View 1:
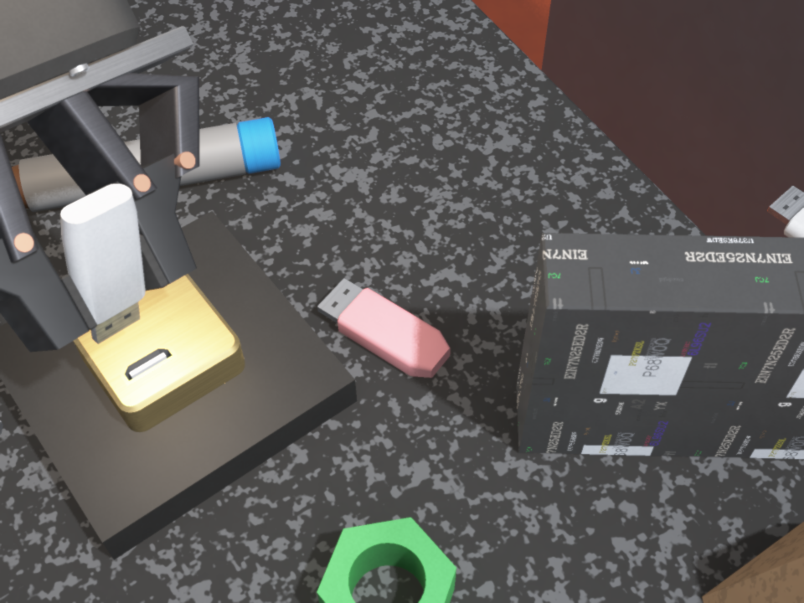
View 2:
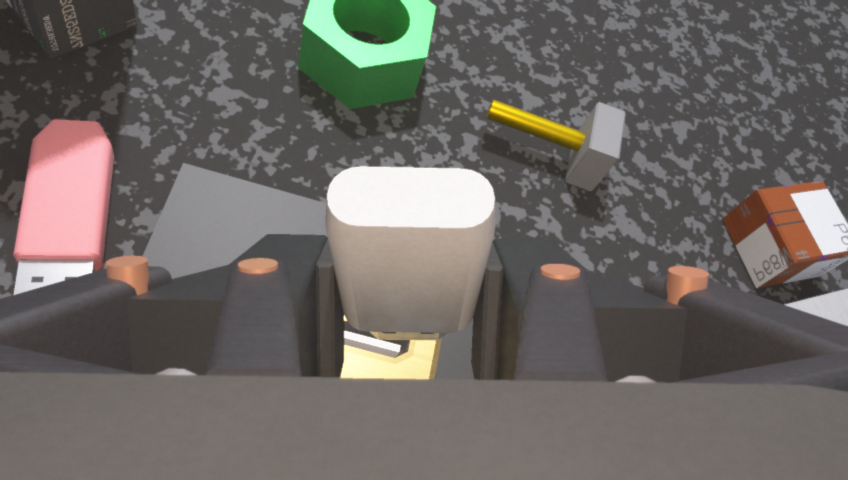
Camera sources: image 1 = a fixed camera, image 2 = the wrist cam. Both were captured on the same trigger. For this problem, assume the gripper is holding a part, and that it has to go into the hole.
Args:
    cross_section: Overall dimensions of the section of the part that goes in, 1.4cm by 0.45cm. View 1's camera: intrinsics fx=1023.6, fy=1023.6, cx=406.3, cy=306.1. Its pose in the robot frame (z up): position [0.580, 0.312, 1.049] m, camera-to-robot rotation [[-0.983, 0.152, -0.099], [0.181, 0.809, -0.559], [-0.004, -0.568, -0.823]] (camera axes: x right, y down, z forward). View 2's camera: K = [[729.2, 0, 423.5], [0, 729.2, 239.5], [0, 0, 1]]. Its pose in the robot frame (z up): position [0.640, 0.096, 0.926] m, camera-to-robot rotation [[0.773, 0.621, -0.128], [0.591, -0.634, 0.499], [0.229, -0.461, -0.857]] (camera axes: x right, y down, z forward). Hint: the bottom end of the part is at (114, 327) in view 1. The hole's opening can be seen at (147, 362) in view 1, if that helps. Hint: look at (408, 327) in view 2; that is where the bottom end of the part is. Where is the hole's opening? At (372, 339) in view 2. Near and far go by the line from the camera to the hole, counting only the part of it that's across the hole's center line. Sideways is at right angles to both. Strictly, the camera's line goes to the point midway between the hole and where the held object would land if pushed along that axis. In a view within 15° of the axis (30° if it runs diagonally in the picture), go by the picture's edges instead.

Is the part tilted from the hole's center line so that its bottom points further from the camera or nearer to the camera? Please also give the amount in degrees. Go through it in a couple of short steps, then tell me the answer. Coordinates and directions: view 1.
If it were straight, the part would be seen about 37° from end-on
It's seen about 44° from end-on
Its top leans 44 - 37 = 7° further from the camera, so its bottom points nearer to the camera
=> 7° nearer

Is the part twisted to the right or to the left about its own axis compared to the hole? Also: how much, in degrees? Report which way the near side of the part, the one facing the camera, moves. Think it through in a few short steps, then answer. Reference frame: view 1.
Across its bottom, its midline runs from (93, 340) to (135, 315)
Matched to the hole, that would run from (90, 337) to (137, 318)
So it's rolled about 10° to the right
=> 10° right

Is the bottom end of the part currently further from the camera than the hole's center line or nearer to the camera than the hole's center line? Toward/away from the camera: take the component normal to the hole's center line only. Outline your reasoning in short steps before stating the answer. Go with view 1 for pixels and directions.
View 1: bottom at (114, 327), hole at (147, 362)
View 2: bottom at (408, 327), hole at (372, 339)
Let g be the gap along the axis, d the offset away from view 1's camera, and s the offset to the right in view 1
s ≈ -4.5 mm
In view 1 it looks 12.1 mm out along the axis: 0.56 g + 0.83 d + 0.01 s = 12.1
In view 2 it looks 4.4 mm out along the axis: 0.38 g - 0.93 d - 0.03 s = 4.4
Solving: g = 17.7 mm, d = 2.7 mm
=> Further
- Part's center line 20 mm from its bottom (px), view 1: (107, 275)
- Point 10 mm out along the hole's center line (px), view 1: (139, 344)
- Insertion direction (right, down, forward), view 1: [0.00, 0.57, 0.82]
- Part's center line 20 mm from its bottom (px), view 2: (409, 280)
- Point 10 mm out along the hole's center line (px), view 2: (381, 320)
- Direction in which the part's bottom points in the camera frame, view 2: [-0.03, 0.44, 0.90]
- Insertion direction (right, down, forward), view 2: [-0.23, 0.46, 0.86]
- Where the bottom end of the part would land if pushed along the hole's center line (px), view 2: (388, 361)
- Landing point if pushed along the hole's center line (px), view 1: (129, 361)

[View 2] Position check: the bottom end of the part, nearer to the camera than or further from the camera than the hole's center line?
Nearer

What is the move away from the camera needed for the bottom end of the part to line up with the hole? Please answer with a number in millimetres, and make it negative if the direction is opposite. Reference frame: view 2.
2.3
